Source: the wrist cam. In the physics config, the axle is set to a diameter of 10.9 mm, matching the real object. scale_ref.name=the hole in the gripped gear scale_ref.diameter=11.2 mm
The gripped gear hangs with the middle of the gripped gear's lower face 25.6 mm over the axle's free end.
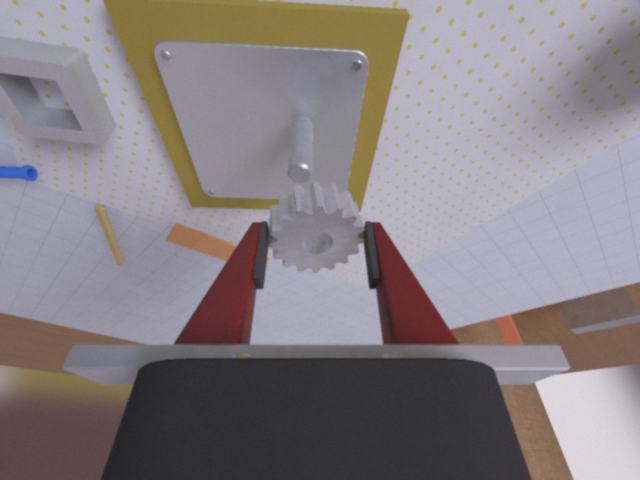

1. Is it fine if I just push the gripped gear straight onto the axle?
Not yet. Tilt the gripped gear's rear end 6° left and 7° to the far side, pivoting on its leading end. Shift the gripped gear 6.1 mm left and 1.1 mm to the far side. Then slide it straight on.
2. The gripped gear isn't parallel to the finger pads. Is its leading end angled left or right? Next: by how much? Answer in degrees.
7° left
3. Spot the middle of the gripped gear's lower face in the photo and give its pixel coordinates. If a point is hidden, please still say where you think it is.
(313, 218)
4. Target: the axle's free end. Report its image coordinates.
(299, 174)
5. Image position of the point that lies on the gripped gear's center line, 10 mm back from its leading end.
(316, 237)
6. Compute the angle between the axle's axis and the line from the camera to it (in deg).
41
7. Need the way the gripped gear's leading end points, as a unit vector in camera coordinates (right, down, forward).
[-0.12, -0.73, 0.68]
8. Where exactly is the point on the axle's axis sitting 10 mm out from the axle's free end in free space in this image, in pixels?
(299, 191)
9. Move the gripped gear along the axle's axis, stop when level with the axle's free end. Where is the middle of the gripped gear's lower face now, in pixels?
(313, 173)
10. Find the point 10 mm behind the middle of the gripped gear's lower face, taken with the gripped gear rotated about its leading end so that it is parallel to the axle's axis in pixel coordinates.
(313, 239)
